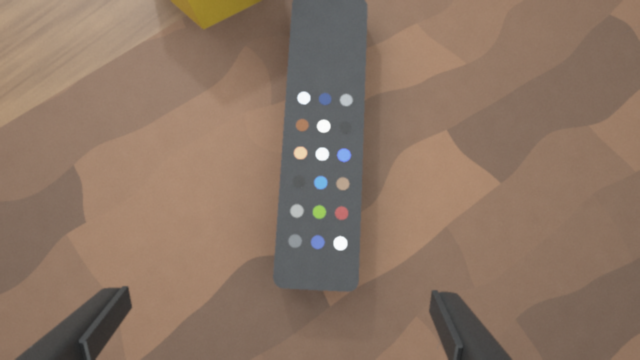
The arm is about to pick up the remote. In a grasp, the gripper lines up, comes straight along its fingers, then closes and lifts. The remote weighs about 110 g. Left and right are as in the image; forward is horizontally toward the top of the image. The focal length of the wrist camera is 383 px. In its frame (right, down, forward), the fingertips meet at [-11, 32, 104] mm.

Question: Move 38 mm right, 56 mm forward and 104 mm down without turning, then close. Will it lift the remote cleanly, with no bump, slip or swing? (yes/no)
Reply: no

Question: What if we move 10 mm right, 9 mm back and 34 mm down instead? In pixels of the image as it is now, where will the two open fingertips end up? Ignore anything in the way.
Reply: [203, 309] and [431, 312]

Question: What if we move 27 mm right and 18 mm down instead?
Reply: [242, 289] and [497, 292]

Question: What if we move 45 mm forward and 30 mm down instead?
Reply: [180, 157] and [400, 161]

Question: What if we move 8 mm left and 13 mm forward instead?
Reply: [106, 247] and [398, 251]
